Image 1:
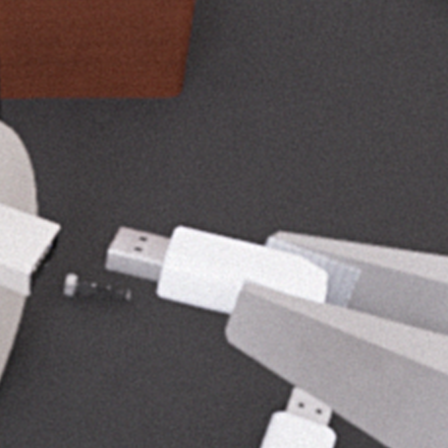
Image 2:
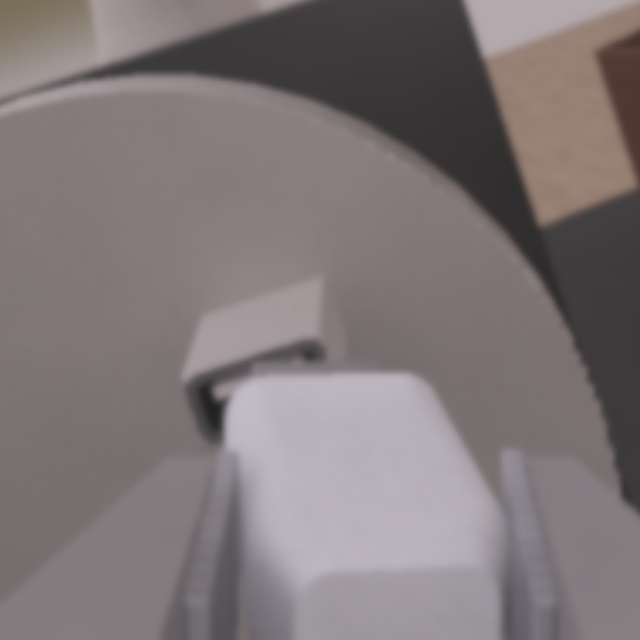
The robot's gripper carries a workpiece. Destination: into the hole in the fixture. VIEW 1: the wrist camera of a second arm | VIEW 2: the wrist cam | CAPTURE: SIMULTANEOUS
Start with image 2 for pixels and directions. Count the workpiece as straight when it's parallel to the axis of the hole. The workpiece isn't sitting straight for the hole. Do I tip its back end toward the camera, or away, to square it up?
Away
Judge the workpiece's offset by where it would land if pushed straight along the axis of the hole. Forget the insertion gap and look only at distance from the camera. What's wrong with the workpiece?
Too close to the camera.
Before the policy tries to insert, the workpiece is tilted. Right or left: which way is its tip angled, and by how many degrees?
Left, 8 degrees
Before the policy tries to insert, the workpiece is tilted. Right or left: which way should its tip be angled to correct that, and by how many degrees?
Right, 8 degrees
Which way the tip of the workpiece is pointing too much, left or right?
It points too much to the left.
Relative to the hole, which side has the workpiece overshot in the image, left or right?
Right
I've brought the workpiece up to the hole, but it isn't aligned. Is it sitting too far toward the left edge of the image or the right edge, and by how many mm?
The right edge, 5 mm
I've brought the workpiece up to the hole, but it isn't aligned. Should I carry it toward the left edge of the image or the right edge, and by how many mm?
The left edge, 5 mm
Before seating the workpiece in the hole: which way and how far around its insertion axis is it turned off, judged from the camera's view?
clockwise 20°
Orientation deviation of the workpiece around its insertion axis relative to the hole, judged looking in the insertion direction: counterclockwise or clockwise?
clockwise
